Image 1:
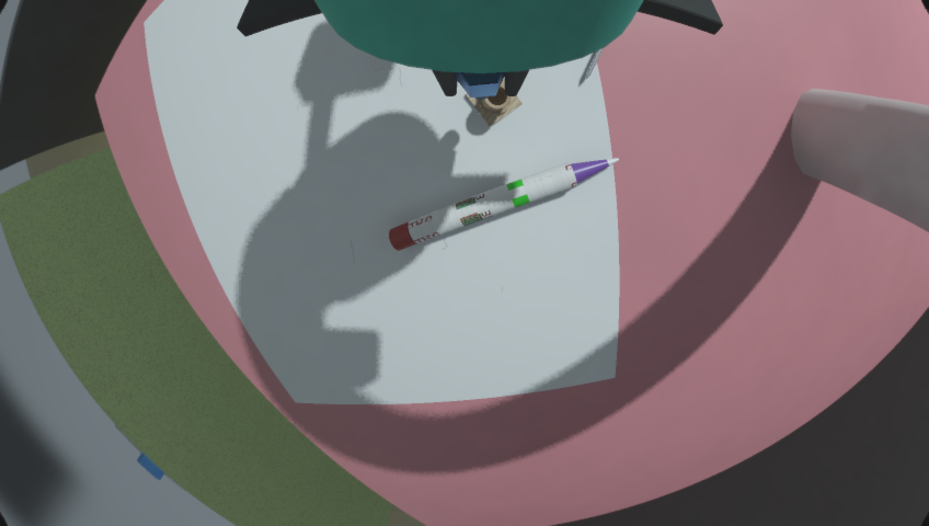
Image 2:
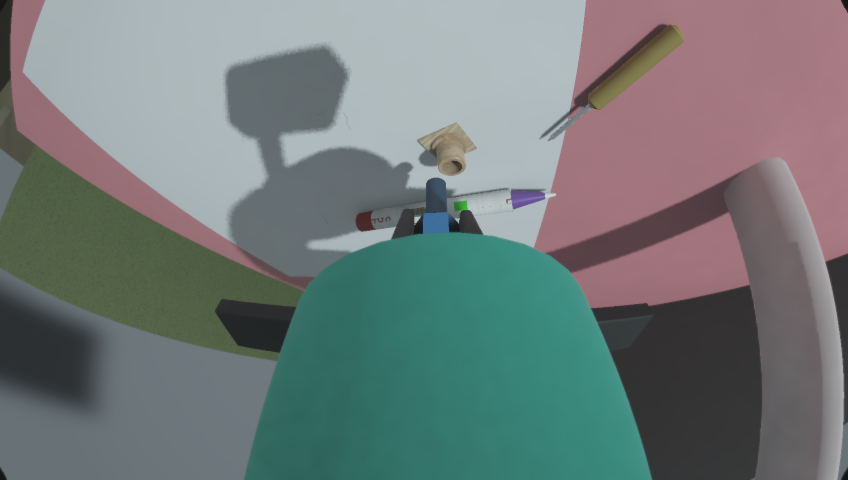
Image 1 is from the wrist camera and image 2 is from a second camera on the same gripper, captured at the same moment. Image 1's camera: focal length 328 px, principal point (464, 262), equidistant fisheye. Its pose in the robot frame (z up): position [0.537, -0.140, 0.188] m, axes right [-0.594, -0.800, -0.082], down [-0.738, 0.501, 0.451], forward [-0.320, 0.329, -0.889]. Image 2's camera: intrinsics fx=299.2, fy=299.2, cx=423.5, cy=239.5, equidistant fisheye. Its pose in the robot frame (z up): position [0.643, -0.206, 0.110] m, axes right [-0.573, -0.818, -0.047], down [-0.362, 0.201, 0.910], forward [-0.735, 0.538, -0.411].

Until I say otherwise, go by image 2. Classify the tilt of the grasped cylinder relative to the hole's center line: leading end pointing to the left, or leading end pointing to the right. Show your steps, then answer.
Leading end at (436, 184)
20 mm back along its center line: (436, 217)
If it were straight, that would be at (438, 221)
The difference has a component of 1.7 px to the left
At about 2.34 px/mm, that's 1.7 / 2.34 = 0.7 mm
Its rear end leans asin(0.7 / 20) = 2° that way, so its leading end points to the right
Answer: Right
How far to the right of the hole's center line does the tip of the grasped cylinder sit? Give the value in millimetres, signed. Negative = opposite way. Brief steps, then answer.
Leading end at (436, 184), hole at (452, 167)
Gap along the axis ≈ 11.7 mm
Pushed straight in, it lands at (434, 166)
Its miss has a component of 17.4 px to the left
Scale that way ≈ 2.03 px/mm
Offset = 17.4 / 2.03 = 8.6 mm
Answer: -8.6
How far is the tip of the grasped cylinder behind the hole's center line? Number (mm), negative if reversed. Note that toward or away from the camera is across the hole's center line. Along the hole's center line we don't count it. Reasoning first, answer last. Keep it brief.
Leading end at (436, 184), hole at (452, 167)
Gap along the axis ≈ 11.7 mm
Pushed straight in, it lands at (434, 166)
Its miss has a component of 3.1 px toward the viewer
Scale that way ≈ 1.34 px/mm
Offset = 3.1 / 1.34 = 2.3 mm
Answer: -2.3
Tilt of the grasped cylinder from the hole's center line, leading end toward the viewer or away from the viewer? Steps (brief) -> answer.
If it were straight, the grasped cylinder would be seen about 52° from end-on
It's seen about 45° from end-on
Its rear end leans 52 - 45 = 7° toward the viewer, so its leading end points away from the viewer
Answer: Away
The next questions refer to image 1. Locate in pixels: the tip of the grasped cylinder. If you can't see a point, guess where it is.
(480, 90)
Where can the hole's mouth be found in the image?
(497, 95)
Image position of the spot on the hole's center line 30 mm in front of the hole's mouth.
(504, 88)
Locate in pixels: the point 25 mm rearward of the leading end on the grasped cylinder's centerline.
(480, 76)
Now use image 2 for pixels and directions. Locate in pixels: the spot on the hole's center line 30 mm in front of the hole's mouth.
(458, 218)
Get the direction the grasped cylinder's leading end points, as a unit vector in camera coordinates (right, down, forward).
[0.01, -0.82, 0.57]
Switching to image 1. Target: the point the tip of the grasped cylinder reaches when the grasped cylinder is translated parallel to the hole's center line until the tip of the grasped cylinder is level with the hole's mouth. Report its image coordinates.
(479, 93)
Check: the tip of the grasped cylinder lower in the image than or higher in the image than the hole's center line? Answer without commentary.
Higher
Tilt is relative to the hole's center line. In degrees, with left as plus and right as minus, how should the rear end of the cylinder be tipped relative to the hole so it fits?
-3°
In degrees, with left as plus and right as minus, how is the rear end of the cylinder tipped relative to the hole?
+3°
